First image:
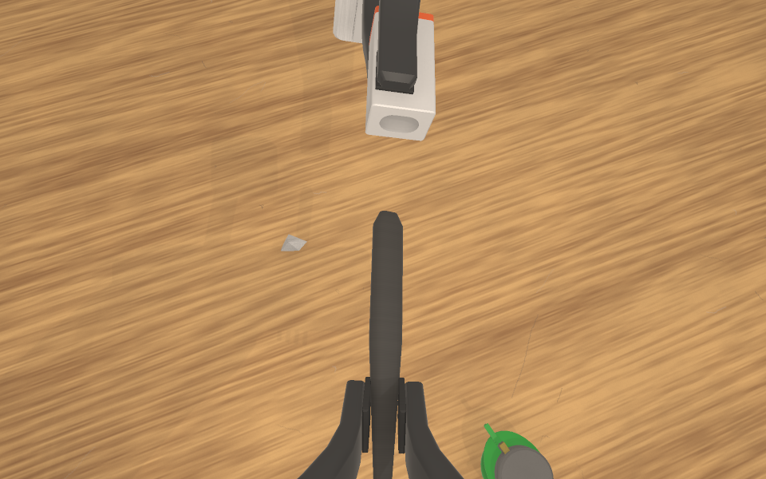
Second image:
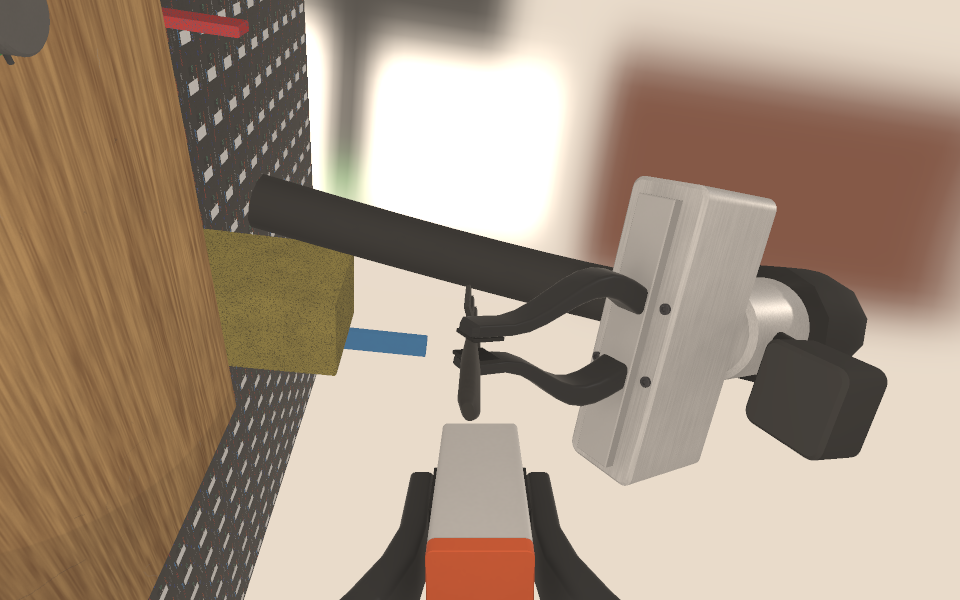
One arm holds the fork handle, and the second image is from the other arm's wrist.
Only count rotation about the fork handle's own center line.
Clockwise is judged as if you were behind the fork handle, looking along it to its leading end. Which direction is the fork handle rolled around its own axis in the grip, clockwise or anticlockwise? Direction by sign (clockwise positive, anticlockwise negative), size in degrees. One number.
24.7

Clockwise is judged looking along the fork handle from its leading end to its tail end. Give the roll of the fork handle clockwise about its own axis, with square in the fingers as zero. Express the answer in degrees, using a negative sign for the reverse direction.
-24.7
